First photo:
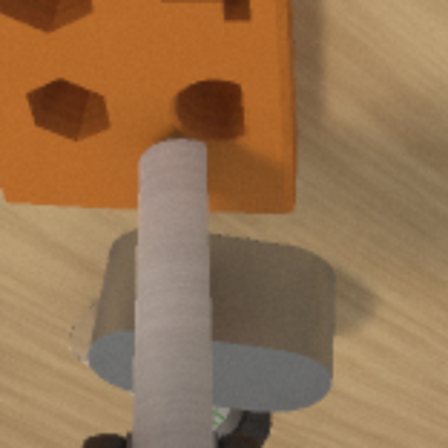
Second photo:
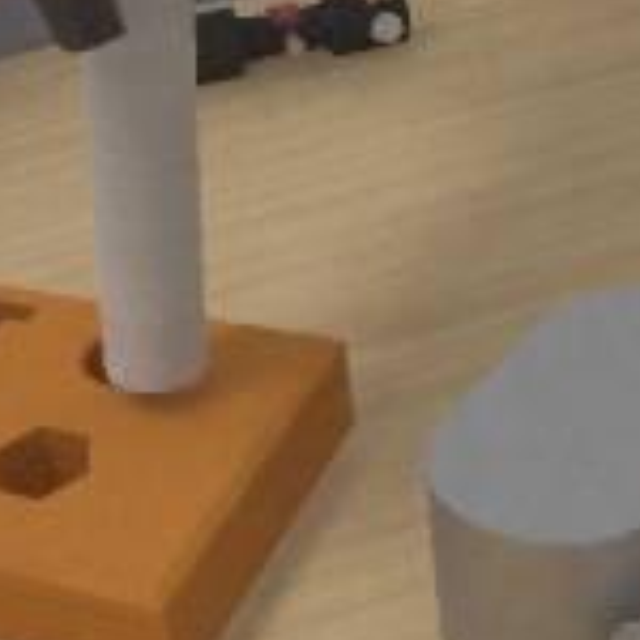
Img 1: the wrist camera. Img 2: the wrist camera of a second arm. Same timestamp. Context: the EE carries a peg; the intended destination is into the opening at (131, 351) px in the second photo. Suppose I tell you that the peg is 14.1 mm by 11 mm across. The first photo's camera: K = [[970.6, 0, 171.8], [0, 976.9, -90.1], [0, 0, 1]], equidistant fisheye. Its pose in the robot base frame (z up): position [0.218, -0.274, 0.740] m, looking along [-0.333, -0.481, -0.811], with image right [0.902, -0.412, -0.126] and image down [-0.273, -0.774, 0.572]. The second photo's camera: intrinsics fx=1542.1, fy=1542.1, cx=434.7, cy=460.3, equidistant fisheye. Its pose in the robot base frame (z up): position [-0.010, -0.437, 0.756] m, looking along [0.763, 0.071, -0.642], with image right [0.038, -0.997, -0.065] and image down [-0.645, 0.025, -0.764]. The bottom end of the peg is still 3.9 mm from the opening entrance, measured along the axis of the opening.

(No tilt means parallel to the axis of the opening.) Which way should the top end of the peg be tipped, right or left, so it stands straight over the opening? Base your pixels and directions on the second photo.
It should be tipped left.
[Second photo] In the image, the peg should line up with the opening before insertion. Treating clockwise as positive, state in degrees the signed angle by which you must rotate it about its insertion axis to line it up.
-7°
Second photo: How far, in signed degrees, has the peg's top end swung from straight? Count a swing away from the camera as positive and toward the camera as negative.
+3°
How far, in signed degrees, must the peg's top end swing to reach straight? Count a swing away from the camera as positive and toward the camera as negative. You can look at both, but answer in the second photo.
-3°
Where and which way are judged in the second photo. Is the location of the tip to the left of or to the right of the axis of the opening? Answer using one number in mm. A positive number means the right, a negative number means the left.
3
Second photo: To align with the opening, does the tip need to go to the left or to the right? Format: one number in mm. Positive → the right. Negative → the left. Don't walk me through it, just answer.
-3
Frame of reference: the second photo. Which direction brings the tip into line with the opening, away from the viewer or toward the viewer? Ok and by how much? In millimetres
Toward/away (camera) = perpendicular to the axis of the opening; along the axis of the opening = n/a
away, 10 mm
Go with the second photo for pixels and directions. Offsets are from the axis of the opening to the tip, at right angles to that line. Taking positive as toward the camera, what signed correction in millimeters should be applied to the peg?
-10 mm
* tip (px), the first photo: [181, 165]
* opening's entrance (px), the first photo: [217, 114]
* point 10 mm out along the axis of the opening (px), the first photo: [211, 160]
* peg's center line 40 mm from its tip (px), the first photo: [182, 383]
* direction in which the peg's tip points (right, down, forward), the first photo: [0.00, -0.61, 0.79]
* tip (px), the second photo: [157, 365]
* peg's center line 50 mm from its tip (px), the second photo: [136, 12]
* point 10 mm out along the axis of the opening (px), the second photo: [118, 293]
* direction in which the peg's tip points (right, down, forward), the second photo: [-0.03, 0.82, 0.57]
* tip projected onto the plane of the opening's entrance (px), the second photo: [162, 387]
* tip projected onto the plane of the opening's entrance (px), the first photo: [183, 147]
